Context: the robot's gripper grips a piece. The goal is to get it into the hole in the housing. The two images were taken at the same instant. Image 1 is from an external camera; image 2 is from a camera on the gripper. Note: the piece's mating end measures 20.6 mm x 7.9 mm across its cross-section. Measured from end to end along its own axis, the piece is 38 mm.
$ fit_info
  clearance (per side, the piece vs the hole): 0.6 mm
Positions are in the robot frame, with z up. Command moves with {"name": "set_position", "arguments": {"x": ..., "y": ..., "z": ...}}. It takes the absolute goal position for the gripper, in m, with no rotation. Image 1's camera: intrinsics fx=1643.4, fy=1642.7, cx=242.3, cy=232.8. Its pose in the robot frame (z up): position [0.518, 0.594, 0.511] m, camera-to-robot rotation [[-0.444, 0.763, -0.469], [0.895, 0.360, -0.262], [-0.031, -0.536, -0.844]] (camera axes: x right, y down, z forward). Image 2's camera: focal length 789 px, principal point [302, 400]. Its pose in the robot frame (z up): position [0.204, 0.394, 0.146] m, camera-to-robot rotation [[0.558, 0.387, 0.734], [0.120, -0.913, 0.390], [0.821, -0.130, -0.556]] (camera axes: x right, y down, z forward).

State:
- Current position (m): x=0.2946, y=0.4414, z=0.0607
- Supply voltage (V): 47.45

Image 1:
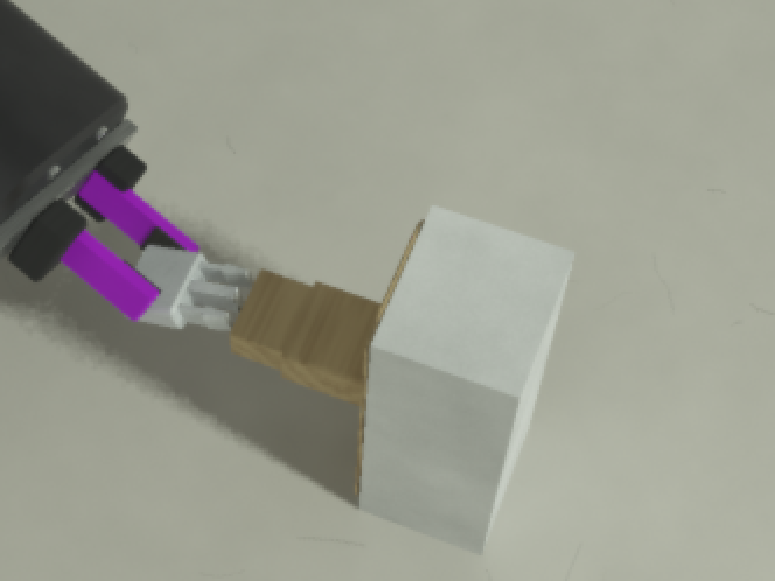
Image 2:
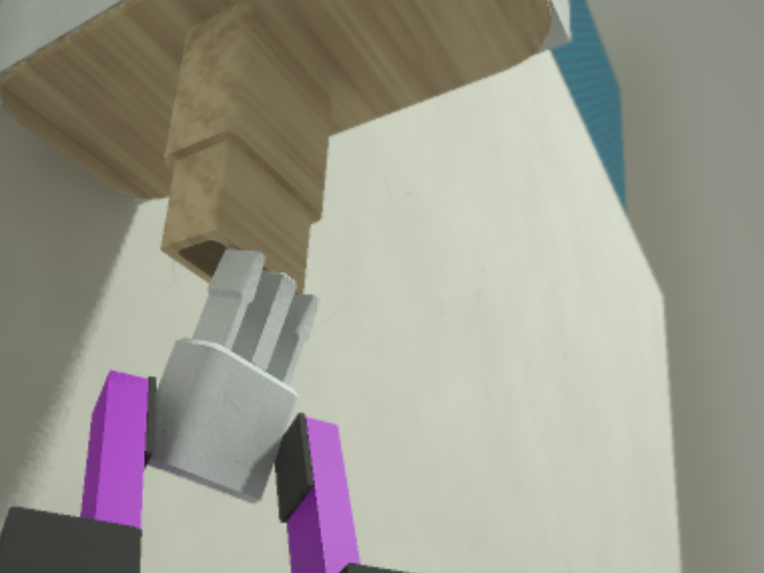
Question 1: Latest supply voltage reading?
47.45 V
